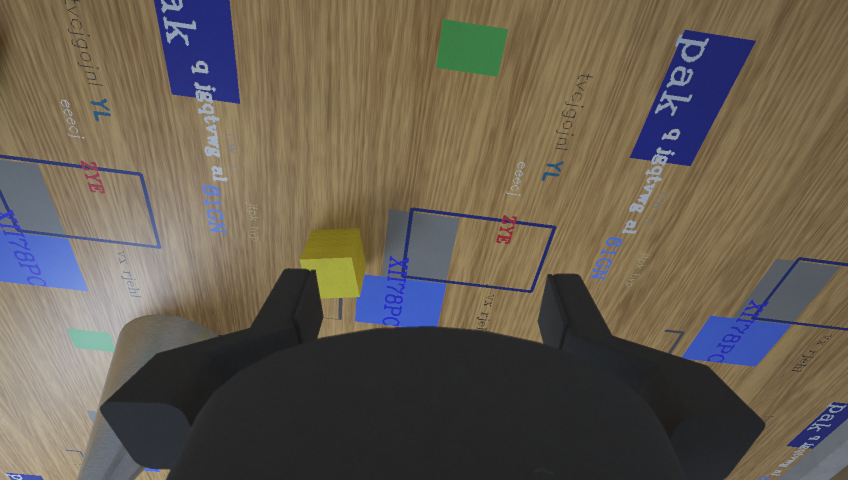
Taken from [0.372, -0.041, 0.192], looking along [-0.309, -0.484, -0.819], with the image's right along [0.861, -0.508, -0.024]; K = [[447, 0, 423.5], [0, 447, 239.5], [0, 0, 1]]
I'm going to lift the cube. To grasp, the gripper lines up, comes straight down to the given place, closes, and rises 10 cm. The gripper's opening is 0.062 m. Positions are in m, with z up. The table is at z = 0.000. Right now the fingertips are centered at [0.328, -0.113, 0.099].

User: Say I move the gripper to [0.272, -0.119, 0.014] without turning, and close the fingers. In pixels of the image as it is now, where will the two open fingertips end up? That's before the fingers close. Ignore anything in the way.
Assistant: [272, 227] and [401, 230]

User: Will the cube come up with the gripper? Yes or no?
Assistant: No
